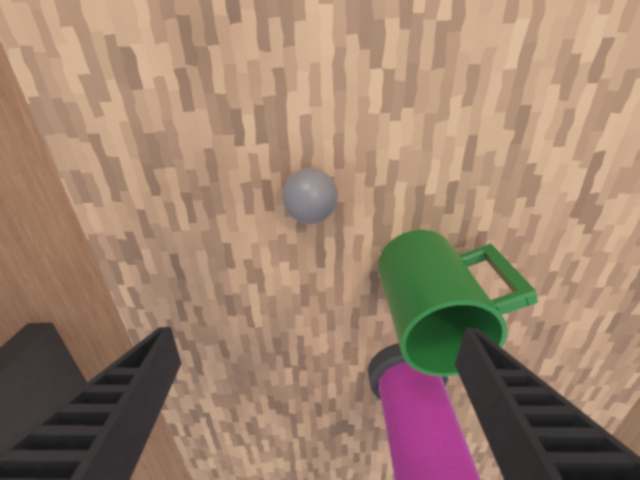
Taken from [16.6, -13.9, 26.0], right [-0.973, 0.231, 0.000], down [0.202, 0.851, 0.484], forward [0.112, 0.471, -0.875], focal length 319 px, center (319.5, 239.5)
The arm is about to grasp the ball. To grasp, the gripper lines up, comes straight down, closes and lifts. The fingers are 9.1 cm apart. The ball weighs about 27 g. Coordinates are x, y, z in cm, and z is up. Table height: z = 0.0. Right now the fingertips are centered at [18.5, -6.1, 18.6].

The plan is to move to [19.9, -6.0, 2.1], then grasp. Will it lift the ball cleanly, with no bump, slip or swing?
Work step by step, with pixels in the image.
Open fingertips: [243, 186] and [360, 186]
Their height above the table: 2.1 cm
Way in: clear.
The fingers overlap it by 2.3 cm from their tips.
Width at the pads: 4.3 cm
Once gripped, the pads press on it head-on.
Weight: about 27 g
Center of mass: [310, 196], 0.8 cm horizontally from the middle of where it's gripped
The pads can hold that.
Answer: Yes.
